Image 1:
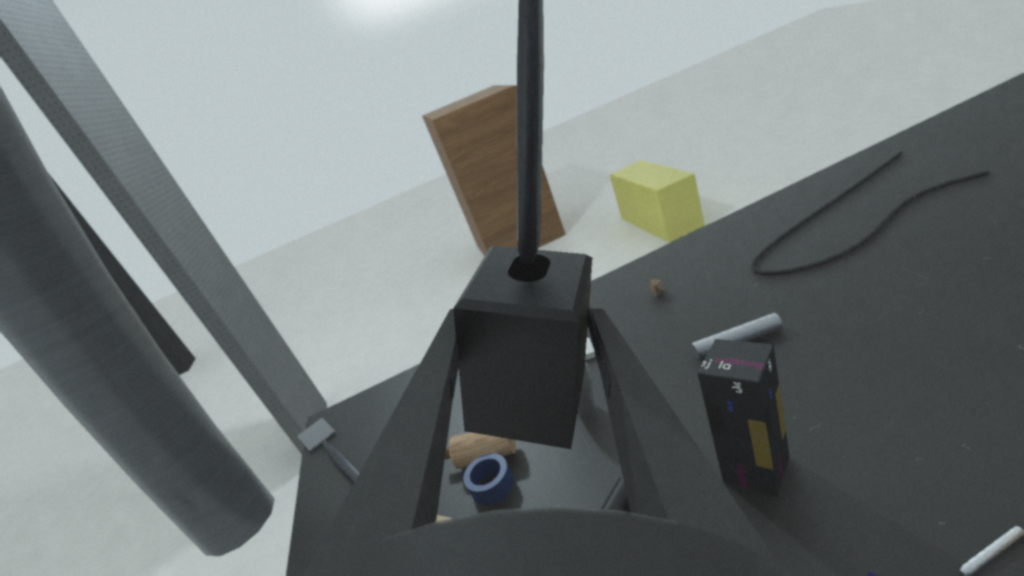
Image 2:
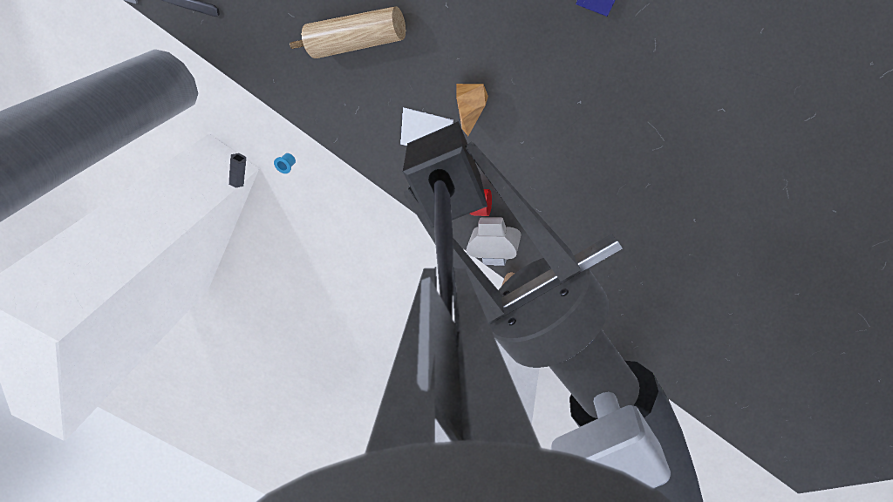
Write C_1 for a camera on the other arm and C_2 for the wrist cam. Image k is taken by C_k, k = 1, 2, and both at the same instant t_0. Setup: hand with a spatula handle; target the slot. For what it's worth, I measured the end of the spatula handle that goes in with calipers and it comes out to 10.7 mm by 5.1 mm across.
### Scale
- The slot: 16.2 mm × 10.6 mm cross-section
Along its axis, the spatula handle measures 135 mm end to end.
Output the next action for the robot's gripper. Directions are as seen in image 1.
It's lined up and straight, so slide it straight in.
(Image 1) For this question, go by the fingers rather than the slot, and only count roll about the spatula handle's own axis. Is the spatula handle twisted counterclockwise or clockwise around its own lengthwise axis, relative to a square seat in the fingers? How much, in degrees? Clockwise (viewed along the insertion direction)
25° counterclockwise
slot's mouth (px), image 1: [529, 267]
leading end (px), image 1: [529, 258]
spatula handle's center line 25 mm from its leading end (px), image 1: [529, 166]
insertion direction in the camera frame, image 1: [0.02, 0.86, 0.51]
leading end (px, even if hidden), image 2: [442, 187]
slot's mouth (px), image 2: [441, 184]
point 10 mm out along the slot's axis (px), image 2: [442, 193]
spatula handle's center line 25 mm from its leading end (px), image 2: [442, 210]
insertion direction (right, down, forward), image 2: [-0.02, -0.53, 0.85]
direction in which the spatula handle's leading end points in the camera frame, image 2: [-0.02, -0.52, 0.85]
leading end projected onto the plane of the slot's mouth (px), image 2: [441, 185]
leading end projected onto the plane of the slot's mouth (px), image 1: [529, 267]
